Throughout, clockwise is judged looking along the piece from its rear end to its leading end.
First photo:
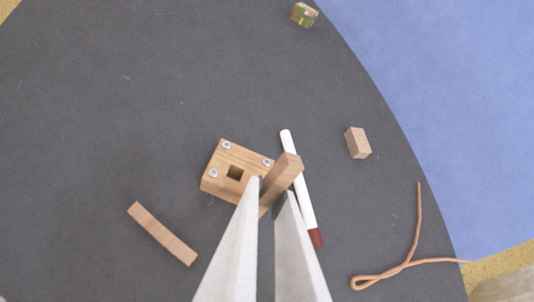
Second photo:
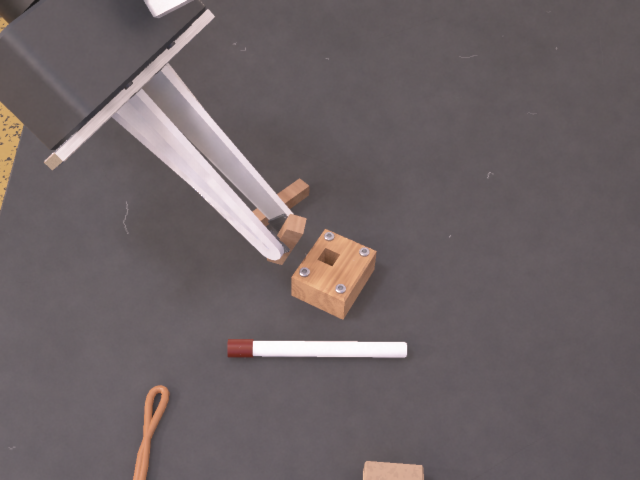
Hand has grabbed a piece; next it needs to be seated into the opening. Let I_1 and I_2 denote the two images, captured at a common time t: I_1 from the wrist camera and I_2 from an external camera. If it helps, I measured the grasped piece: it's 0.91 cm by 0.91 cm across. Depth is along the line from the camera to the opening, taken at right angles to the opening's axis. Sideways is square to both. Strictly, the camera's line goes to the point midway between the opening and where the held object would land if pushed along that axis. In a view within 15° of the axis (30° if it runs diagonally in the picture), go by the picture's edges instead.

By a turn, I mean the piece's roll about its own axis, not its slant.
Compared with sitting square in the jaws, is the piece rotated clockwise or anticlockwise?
anticlockwise
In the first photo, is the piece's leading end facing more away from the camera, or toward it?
away
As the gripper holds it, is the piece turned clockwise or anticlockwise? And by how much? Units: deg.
21° anticlockwise
